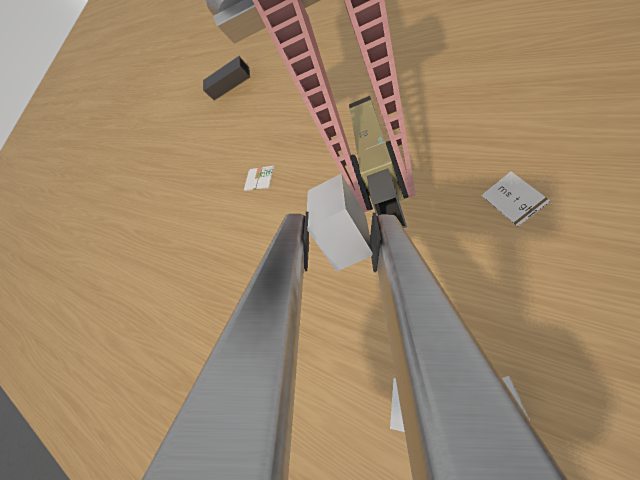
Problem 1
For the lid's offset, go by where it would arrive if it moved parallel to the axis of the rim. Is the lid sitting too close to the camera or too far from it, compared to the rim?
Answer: Too close
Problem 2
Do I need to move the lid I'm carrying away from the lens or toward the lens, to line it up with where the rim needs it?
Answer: I need to move it away from the lens.
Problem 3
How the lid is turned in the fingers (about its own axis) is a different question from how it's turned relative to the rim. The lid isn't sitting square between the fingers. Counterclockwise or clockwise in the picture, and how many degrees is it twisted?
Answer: Counterclockwise, 30°
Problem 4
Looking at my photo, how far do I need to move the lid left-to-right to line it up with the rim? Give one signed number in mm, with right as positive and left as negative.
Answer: +21 mm
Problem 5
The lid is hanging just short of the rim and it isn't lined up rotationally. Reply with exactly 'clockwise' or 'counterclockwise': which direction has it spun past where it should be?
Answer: counterclockwise
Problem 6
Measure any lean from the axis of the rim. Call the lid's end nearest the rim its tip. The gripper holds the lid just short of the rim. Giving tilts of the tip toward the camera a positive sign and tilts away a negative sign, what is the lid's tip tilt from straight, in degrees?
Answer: -2°
